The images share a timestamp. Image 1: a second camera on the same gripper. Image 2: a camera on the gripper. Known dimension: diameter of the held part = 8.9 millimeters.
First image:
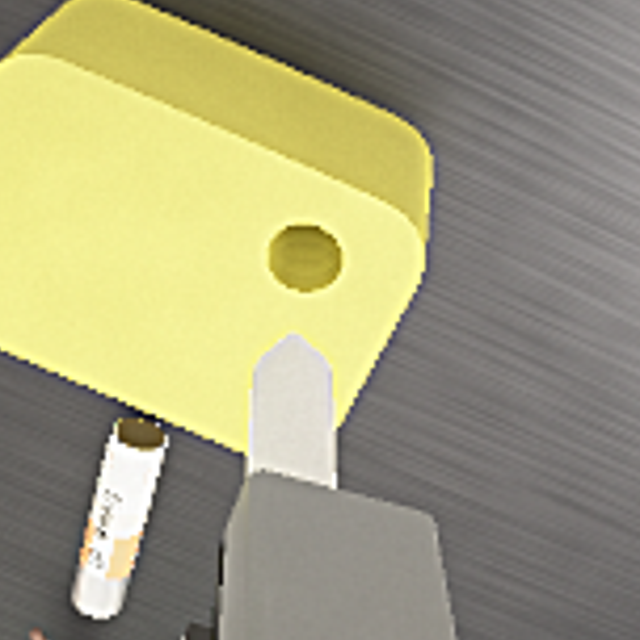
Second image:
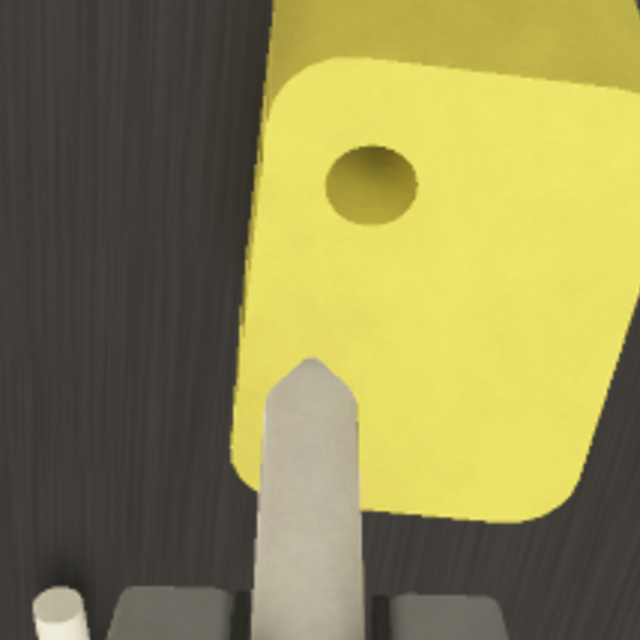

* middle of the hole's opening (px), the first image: [304, 258]
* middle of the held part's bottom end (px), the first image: [293, 340]
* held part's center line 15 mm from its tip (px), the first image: [292, 414]
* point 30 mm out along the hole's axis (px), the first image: [276, 363]
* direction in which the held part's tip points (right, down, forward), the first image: [-0.01, -0.58, 0.81]
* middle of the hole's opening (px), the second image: [371, 186]
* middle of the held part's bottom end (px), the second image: [311, 366]
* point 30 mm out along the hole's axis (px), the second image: [376, 343]
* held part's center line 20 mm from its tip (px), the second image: [309, 484]
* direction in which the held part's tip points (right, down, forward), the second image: [-0.01, -0.58, 0.81]
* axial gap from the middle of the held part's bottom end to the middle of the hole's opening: 35 mm
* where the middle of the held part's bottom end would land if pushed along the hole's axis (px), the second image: [314, 179]
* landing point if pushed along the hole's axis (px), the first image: [324, 220]
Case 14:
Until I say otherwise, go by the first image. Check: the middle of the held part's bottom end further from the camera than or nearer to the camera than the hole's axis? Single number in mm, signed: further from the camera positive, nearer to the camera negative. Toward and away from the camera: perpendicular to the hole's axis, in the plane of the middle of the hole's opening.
-7
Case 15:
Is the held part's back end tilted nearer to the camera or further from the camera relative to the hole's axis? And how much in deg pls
0.7 degrees further
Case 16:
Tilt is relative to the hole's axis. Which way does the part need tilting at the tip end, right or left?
Right
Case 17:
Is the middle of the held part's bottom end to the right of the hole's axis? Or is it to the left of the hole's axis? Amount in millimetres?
1 mm right
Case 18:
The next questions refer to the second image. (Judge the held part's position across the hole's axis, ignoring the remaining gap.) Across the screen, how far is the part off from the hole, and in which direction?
7 mm to the left
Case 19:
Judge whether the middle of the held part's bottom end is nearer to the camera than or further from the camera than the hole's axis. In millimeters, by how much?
1 mm nearer
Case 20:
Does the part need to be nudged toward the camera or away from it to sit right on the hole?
Away from it
